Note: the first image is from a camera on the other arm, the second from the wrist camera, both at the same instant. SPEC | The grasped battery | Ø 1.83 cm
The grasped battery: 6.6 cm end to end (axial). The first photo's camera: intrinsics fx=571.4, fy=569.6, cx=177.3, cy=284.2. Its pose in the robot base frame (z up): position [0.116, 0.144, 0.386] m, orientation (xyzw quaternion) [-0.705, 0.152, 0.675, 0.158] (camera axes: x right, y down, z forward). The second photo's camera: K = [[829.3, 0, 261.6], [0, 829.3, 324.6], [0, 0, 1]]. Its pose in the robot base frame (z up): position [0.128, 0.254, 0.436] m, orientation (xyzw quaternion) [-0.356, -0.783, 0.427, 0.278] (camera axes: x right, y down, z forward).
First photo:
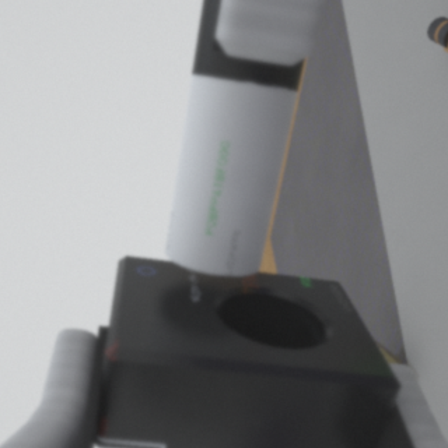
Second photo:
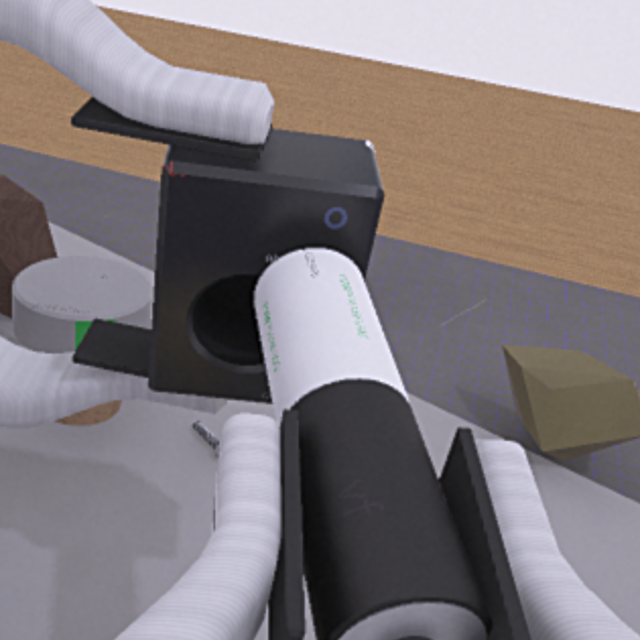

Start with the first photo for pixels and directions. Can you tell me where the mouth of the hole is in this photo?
x=273, y=315
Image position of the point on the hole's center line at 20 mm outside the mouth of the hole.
x=300, y=212
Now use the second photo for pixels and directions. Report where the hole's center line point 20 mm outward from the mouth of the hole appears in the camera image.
x=243, y=399
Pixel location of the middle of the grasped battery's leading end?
x=309, y=294
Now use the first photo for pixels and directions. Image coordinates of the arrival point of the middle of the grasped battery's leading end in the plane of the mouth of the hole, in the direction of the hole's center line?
x=207, y=284
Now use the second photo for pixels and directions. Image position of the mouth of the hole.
x=246, y=325
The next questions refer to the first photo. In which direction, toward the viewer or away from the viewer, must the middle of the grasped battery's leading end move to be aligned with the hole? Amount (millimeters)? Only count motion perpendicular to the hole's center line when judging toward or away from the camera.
6.3 mm toward
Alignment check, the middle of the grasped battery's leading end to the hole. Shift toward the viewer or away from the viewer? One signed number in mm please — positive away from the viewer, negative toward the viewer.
-6.3
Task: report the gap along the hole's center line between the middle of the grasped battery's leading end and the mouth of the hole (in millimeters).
5.2
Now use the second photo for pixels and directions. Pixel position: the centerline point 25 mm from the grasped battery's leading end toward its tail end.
x=336, y=394
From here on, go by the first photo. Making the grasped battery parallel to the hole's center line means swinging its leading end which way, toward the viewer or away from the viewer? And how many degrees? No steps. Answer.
7 degrees away
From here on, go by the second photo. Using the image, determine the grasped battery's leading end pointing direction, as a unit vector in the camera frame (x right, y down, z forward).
[-0.11, -0.60, 0.79]
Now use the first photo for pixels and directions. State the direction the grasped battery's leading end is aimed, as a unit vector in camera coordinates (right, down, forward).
[-0.15, 0.93, 0.34]
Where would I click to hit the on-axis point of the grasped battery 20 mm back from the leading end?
x=231, y=154
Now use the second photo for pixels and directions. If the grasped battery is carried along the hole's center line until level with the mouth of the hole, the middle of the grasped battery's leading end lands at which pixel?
x=308, y=277
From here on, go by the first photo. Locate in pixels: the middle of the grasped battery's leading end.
x=212, y=260
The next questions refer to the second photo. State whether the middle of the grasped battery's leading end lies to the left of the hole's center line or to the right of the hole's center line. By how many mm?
10.7 mm right
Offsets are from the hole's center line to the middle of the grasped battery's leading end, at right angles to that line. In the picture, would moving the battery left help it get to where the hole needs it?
Yes
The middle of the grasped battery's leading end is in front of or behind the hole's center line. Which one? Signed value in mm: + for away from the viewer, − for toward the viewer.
-10.0
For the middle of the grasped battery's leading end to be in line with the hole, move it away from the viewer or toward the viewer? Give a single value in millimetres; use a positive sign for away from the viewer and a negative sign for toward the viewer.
10.0
